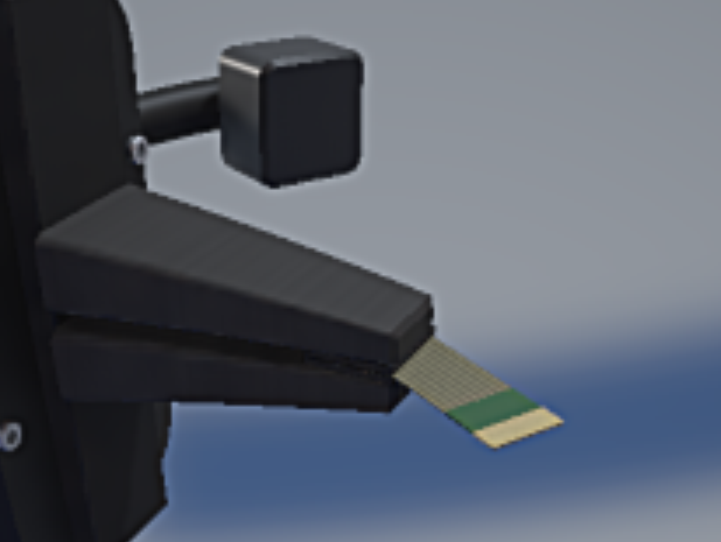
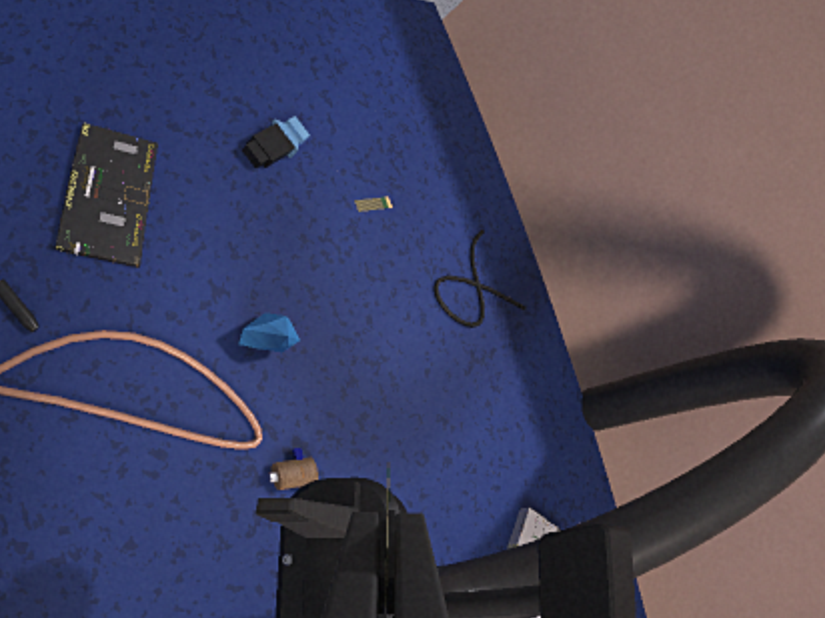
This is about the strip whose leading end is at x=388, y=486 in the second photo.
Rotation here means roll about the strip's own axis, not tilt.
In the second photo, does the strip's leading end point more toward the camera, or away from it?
away
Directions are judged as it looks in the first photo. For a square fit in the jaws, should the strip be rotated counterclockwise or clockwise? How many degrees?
0.0°
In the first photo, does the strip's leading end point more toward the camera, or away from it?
toward
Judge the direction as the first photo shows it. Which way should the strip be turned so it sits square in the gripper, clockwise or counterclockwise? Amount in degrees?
0.0°
